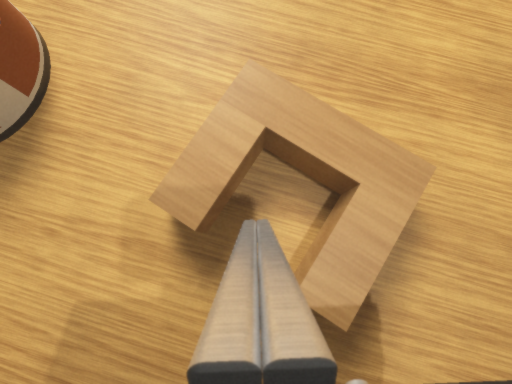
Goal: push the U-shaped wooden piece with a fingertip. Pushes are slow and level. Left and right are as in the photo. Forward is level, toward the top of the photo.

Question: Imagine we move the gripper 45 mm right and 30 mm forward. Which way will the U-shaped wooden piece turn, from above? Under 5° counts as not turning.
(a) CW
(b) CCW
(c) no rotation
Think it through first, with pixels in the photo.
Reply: The push goes from [256, 236] to [359, 166].
In the photo, it goes mostly right.
The center of mass is at [296, 178].
The push's line passes below the center of mass.
Pushing right, below the center of mass, turns it counterclockwise.
Answer: b

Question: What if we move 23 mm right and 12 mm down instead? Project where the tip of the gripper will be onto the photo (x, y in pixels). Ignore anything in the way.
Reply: [307, 236]

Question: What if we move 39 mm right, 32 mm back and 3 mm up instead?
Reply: [355, 317]

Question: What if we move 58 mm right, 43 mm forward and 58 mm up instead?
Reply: [488, 53]

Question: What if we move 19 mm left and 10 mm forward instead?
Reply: [213, 213]

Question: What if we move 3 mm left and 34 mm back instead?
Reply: [249, 323]

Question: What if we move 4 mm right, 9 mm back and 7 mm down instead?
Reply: [265, 256]
